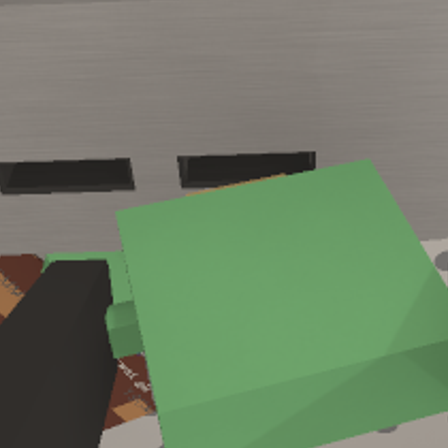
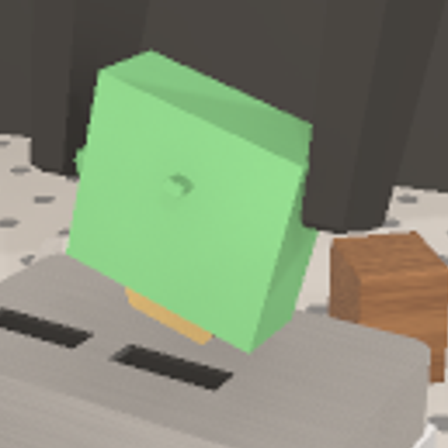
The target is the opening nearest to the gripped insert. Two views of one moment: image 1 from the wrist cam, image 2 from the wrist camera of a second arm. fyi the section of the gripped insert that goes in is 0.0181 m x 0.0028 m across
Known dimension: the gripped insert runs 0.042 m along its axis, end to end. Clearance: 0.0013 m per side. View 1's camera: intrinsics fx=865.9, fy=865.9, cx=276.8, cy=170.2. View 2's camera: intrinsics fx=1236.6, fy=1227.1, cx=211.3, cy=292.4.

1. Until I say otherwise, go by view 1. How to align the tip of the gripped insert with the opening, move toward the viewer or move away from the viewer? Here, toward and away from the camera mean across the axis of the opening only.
away
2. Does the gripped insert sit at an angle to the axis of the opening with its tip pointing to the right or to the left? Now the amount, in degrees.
15° left
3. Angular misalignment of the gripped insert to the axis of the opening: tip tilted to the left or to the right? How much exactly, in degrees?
15° left
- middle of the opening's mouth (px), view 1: (247, 170)
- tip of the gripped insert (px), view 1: (236, 189)
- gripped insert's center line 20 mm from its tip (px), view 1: (271, 279)
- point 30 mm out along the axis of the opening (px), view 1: (244, 310)
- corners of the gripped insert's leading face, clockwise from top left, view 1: (186, 193), (284, 173), (284, 185), (188, 205)
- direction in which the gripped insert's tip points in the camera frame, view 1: [-0.28, -0.60, 0.75]
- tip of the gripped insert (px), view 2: (169, 322)
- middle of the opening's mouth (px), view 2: (170, 366)
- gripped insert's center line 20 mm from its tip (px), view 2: (193, 225)
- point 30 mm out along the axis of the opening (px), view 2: (166, 207)
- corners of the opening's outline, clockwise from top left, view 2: (113, 358), (130, 346), (229, 374), (213, 388)
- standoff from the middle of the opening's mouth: 7 mm
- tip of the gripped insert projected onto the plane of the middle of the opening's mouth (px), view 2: (170, 359)
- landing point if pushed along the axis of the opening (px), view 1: (237, 160)
